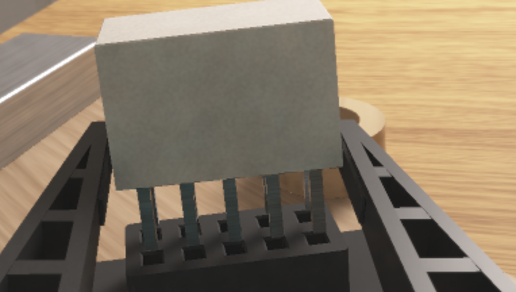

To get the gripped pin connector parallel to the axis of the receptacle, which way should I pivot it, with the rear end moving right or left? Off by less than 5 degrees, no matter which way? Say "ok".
ok
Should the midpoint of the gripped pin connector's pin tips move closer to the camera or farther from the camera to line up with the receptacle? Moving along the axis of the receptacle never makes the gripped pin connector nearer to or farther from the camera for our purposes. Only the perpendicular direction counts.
farther
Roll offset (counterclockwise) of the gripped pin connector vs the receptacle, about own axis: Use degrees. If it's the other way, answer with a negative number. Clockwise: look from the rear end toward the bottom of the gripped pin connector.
-4
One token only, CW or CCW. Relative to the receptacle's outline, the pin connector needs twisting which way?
CCW
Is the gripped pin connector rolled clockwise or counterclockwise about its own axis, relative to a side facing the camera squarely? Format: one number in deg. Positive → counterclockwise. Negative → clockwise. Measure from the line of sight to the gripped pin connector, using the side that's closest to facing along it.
1
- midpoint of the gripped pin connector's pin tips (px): (233, 226)
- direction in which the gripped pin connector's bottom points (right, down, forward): [0.12, 0.96, 0.26]
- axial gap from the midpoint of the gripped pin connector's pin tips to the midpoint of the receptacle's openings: 2.9 mm
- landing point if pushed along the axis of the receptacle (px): (234, 239)
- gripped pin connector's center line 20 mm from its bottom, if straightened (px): (226, 132)
